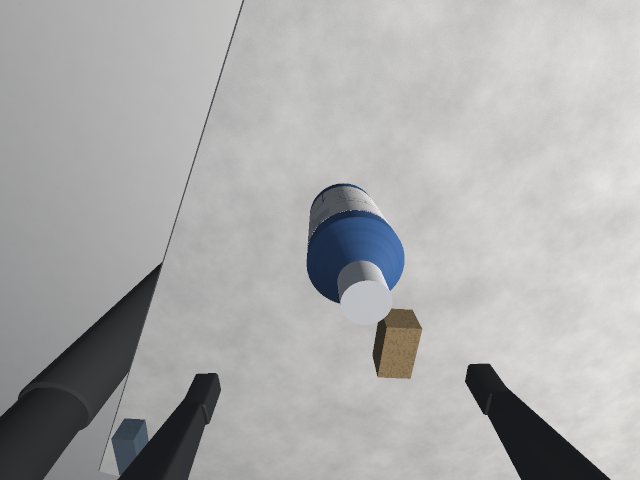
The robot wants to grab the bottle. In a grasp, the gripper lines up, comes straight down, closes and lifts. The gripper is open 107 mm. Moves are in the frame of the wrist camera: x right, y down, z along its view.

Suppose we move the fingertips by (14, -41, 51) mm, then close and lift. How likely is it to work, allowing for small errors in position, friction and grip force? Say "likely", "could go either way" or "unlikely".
likely

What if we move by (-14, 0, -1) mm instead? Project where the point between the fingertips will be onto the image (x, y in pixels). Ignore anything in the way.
(310, 378)

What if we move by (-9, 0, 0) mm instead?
(322, 377)

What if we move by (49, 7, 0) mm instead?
(455, 392)

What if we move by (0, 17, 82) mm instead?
(333, 347)

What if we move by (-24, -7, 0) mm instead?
(288, 360)

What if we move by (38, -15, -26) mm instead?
(457, 370)

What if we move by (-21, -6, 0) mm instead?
(294, 363)

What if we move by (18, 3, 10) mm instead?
(378, 374)
